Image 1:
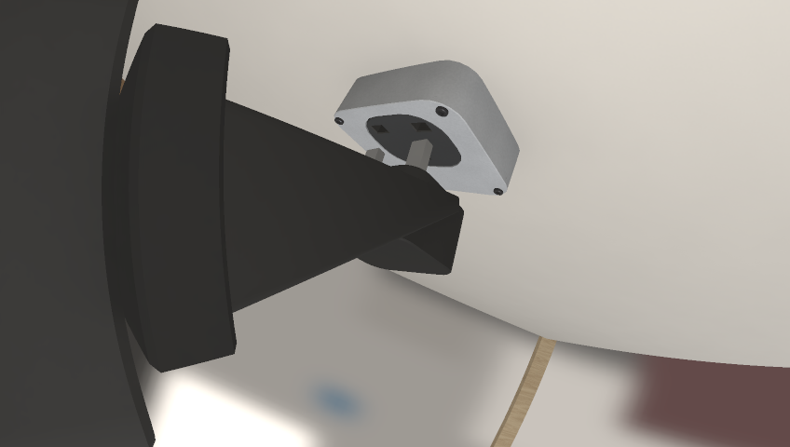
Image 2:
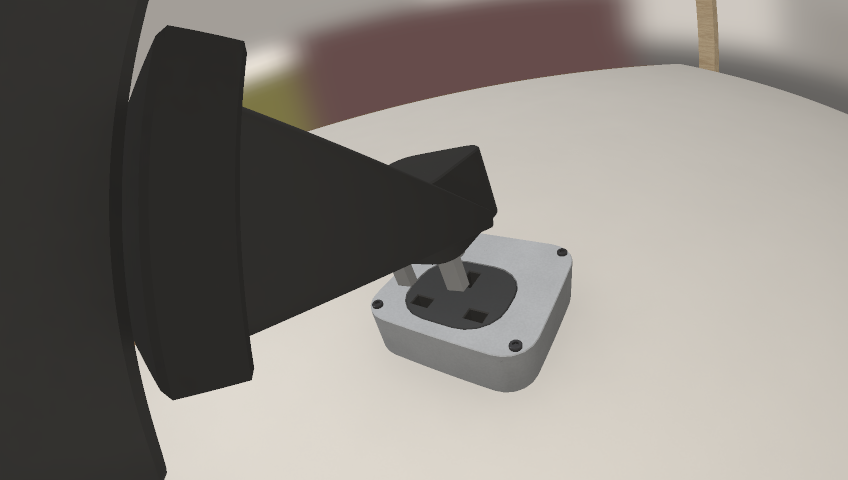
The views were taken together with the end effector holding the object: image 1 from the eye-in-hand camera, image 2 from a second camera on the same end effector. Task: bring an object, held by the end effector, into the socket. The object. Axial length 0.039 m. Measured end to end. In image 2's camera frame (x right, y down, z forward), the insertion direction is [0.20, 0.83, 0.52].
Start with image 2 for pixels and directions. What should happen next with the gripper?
Tilt the object's back end 7 degrees right and 7 degrees closer to the camera, pivoting on its leading end. Move the object 3.7 mm right and 2.8 mm closer to the camera. Then slide it straight in.
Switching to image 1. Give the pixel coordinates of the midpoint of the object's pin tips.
(412, 160)
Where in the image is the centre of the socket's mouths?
(411, 142)
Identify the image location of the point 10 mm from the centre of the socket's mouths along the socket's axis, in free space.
(402, 162)
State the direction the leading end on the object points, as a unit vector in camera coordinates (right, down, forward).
[0.26, -0.91, 0.33]
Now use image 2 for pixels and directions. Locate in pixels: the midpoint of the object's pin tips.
(446, 270)
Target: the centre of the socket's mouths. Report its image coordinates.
(460, 291)
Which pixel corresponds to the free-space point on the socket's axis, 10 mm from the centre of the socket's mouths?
(456, 269)
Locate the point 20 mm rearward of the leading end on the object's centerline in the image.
(428, 221)
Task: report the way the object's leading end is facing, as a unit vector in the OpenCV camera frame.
[0.33, 0.86, 0.39]
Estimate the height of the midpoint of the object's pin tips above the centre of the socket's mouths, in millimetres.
8.7
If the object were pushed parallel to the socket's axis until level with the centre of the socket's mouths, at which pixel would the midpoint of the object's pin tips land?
(450, 288)
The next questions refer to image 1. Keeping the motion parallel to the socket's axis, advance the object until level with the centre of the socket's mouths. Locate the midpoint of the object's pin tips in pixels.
(420, 142)
